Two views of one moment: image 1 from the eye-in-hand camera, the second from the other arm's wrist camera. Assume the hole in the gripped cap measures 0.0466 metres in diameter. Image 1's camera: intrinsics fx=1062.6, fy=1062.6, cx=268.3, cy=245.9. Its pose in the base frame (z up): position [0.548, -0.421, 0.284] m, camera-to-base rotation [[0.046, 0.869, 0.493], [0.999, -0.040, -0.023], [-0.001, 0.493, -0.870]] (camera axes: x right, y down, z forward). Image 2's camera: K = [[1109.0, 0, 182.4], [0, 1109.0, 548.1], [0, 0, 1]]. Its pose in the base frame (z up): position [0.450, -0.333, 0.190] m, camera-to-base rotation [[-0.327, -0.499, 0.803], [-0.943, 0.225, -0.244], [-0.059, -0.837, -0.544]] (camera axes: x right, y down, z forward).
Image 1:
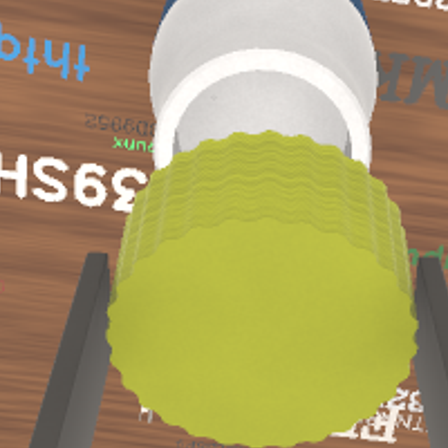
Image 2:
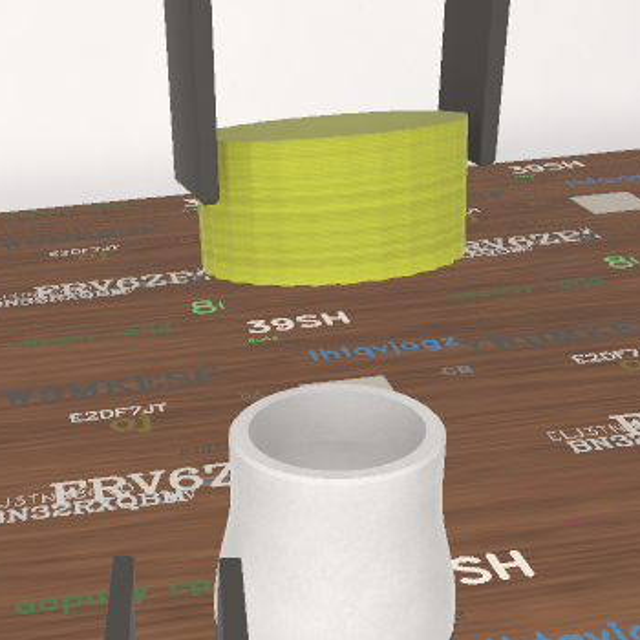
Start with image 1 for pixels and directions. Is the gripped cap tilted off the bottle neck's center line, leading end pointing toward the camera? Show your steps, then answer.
If it were straight, the gripped cap would be seen about 30° from end-on
It's seen about 38° from end-on
Its rear end leans 38 - 30 = 8° away from the camera, so its leading end points toward the camera
Answer: yes

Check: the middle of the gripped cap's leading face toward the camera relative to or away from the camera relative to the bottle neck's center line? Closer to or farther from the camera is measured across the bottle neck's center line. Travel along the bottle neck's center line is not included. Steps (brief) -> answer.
Image 1: leading end at (264, 250), bottle neck at (262, 155)
Image 2: leading end at (331, 257), bottle neck at (336, 427)
Let g be the gap along the axis, d the offset away from image 1's camera, and s the offset to the right in image 1
s ≈ 0.7 mm
In image 1 it looks 17.1 mm out along the axis: 0.42 g + 0.91 d = 17.1
In image 2 it looks 33.2 mm out along the axis: 0.89 g + 0.42 d - 0.18 s = 33.2
Solving: g = 36.5 mm, d = 1.9 mm
Answer: away

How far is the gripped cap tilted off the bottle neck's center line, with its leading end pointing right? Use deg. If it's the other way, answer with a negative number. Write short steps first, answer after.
Leading end at (264, 250)
20 mm back along its center line: (262, 324)
If it were straight, that would be at (264, 311)
The difference has a component of 1.8 px left
At about 6.07 px/mm, that's 1.8 / 6.07 = 0.3 mm
Its rear end leans asin(0.3 / 20) = 1° that way, so its leading end points right
Answer: 1

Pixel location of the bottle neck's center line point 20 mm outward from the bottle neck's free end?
(261, 198)

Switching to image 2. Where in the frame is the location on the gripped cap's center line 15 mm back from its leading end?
(329, 177)

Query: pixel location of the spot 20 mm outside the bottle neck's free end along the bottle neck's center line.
(337, 339)

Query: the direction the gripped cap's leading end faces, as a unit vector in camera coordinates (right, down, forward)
[0.08, 0.90, 0.42]

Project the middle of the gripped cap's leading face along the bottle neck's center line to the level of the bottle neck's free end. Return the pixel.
(329, 424)

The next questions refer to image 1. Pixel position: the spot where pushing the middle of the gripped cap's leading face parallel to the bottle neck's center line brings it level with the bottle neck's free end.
(265, 164)
